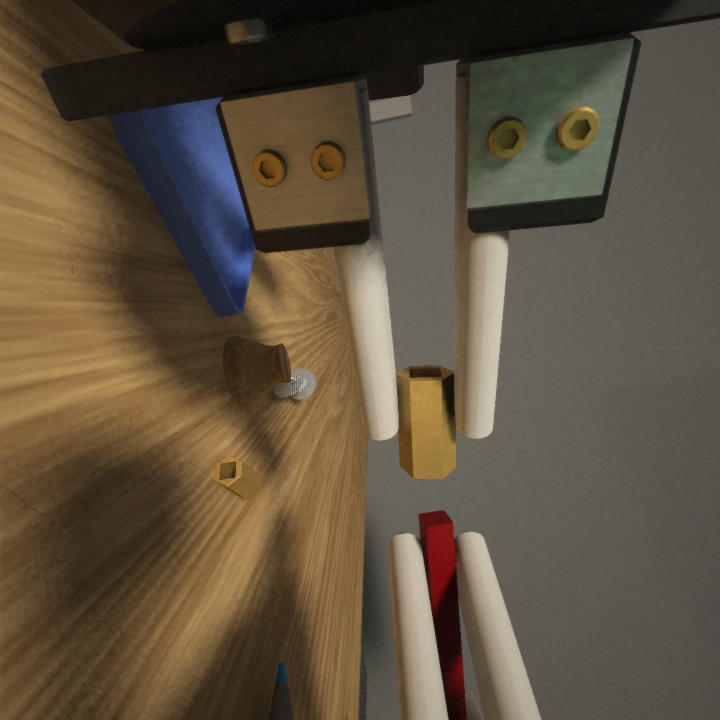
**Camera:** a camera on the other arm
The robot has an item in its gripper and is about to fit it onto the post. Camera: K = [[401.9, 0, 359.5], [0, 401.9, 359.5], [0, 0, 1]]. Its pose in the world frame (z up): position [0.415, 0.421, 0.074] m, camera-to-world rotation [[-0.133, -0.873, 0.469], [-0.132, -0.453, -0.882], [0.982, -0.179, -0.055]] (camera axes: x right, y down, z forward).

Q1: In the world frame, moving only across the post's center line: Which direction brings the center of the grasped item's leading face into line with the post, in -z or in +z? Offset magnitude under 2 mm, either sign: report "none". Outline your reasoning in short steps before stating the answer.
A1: Move right ≈ 0.8 mm, along [-0.14, 0.04, 0.99]
Move away from the camera ≈ -2.5 mm, along [0.53, -0.84, 0.10]
z: 0.8 × 0.99 + -2.5 × 0.1 = 0.5 mm
So: none
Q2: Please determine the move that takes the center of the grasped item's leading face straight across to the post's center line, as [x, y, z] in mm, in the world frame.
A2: [-1.5, 2.2, 0.6]
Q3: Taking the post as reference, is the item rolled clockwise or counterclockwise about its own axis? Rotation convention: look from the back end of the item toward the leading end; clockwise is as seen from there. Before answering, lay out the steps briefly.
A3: Across its leading end, its midline runs from (401, 467) to (454, 467)
Matched to the post, that would run from (402, 470) to (452, 463)
So it's rolled about 16° clockwise
So: Clockwise
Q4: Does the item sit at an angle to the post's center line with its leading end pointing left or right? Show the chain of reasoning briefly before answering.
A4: Leading end at (427, 467)
20 mm back along its center line: (425, 385)
If it were straight, that would be at (421, 381)
The difference has a component of 3.8 px right
At about 4.55 px/mm, that's 3.8 / 4.55 = 0.8 mm
Its back end leans asin(0.8 / 20) = 2° that way, so its leading end points left
So: Left
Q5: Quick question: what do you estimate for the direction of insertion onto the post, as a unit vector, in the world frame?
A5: [-0.84, -0.54, -0.10]
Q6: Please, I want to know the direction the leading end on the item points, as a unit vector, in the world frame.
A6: [-0.73, -0.67, -0.12]
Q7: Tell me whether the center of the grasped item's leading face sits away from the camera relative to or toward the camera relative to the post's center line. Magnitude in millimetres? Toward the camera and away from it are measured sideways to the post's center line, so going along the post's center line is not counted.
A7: Away, 2.5 mm
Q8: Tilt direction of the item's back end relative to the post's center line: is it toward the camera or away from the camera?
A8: Toward
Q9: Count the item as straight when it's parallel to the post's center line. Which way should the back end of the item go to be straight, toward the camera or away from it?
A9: Away from the camera, by 9°.
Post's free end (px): (435, 518)
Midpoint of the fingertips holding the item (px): (426, 422)
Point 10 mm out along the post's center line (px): (432, 475)
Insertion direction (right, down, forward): [0.09, 0.99, 0.09]
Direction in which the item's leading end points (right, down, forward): [0.07, 0.96, 0.25]
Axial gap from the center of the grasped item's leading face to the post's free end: 11.0 mm
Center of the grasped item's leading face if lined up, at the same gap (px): (431, 471)
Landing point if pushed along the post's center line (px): (431, 512)
